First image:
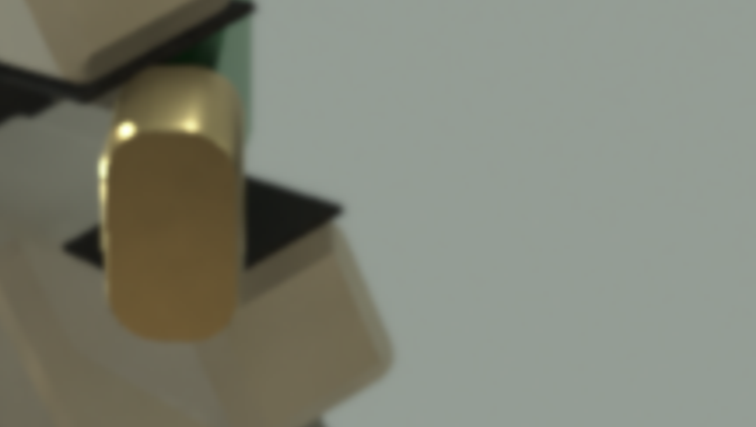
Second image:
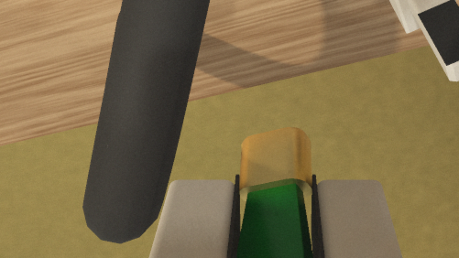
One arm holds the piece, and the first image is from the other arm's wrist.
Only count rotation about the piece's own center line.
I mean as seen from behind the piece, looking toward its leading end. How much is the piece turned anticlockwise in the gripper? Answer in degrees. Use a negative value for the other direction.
24
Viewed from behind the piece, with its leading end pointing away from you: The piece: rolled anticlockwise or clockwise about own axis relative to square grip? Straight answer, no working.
Anticlockwise
